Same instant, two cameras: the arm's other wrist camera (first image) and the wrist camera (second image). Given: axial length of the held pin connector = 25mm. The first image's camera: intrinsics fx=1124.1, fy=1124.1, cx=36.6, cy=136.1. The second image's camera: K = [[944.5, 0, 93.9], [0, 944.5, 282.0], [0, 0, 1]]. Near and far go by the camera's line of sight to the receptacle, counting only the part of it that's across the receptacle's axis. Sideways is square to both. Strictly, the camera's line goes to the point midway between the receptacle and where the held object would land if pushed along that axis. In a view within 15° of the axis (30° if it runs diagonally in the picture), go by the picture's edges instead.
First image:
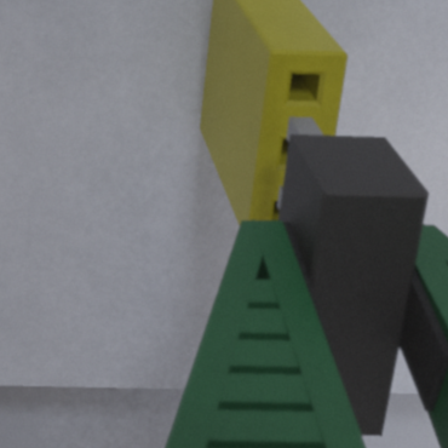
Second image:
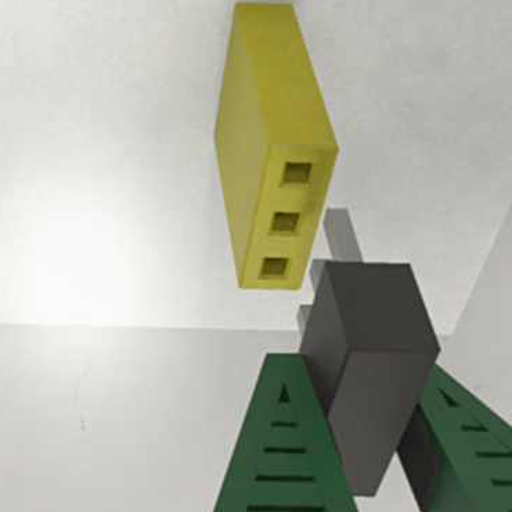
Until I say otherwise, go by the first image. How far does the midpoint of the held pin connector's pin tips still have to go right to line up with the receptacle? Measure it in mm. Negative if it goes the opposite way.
+2.9
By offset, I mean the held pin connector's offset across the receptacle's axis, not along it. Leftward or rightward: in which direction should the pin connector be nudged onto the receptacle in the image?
Rightward
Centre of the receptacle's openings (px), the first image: [296, 153]
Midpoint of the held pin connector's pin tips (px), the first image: [289, 195]
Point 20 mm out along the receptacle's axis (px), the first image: [343, 235]
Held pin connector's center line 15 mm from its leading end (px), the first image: [325, 264]
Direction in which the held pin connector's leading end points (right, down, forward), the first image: [-0.02, -0.39, 0.92]
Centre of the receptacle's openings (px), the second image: [285, 224]
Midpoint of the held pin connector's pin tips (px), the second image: [320, 265]
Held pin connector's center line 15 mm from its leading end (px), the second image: [344, 357]
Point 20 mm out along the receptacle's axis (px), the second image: [312, 337]
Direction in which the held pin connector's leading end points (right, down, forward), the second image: [-0.01, -0.70, 0.72]
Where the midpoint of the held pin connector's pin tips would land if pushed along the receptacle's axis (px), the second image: [308, 218]
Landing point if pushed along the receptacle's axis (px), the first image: [271, 161]
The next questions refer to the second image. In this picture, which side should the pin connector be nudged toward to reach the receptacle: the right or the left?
It should be nudged toward the left.
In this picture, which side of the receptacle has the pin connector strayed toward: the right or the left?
It has strayed toward the right.
